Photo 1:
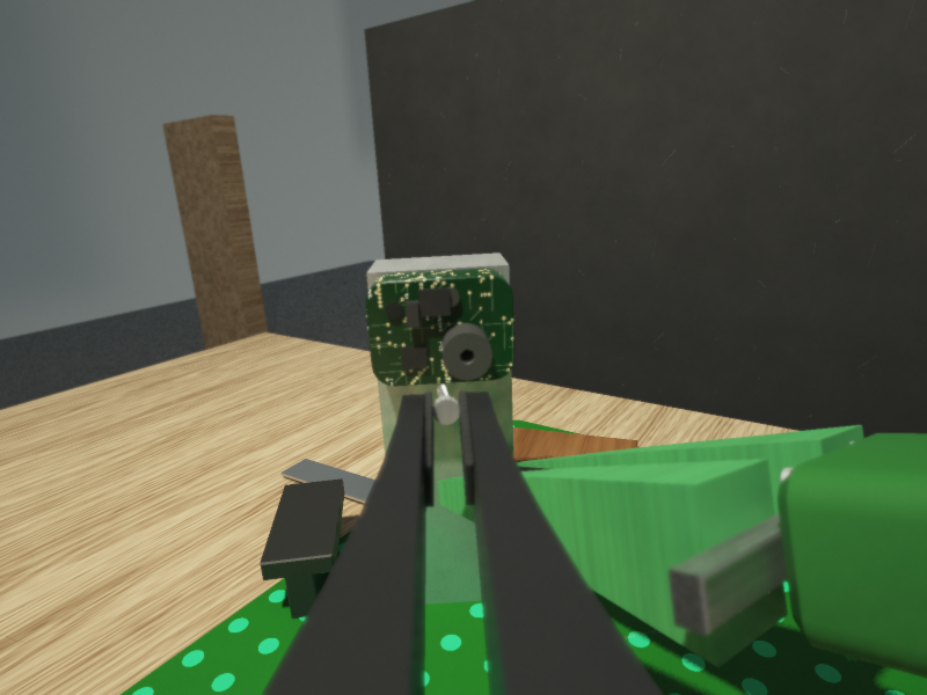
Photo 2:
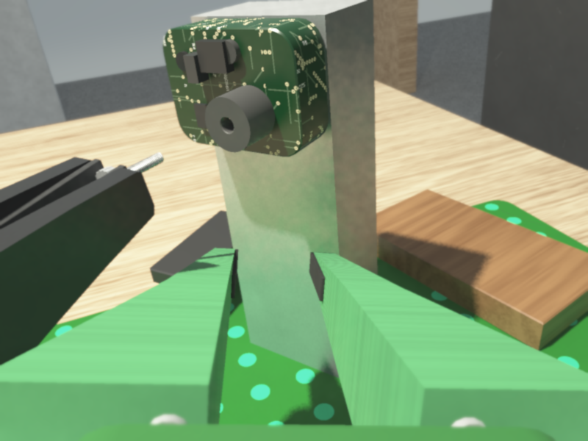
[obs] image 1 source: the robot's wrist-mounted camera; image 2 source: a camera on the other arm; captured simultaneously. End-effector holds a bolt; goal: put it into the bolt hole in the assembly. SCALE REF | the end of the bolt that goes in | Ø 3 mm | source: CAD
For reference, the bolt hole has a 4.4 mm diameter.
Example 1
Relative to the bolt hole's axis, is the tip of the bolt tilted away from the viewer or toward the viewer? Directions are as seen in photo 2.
Away
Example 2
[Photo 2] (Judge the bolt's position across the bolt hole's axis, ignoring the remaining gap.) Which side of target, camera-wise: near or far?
Far.
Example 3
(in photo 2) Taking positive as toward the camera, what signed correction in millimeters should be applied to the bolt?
+9.1 mm
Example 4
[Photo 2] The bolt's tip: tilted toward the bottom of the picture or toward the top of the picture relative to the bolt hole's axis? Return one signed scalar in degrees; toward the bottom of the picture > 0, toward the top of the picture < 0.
0
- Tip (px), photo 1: x=441, y=389
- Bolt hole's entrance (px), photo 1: x=467, y=356
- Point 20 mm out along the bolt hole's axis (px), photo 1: x=470, y=378
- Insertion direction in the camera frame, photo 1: [-0.03, -0.30, 0.95]
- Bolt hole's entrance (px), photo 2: x=227, y=125
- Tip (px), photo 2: x=159, y=157
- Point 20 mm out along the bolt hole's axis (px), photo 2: x=176, y=151
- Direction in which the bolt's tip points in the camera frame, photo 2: [0.48, -0.44, 0.76]
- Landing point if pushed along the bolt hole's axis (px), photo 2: x=206, y=133
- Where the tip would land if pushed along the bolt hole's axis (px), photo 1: x=441, y=368
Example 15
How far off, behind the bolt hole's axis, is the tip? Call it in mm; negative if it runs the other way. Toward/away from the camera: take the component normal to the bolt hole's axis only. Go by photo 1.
3.2
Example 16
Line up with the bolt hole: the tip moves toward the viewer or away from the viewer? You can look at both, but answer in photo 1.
Toward
